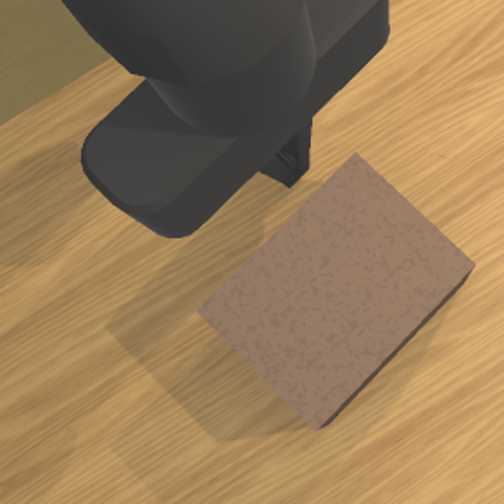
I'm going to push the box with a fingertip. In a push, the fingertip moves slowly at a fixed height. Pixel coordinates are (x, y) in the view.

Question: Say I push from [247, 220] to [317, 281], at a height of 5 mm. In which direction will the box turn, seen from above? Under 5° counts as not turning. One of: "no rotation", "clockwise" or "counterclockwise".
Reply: no rotation
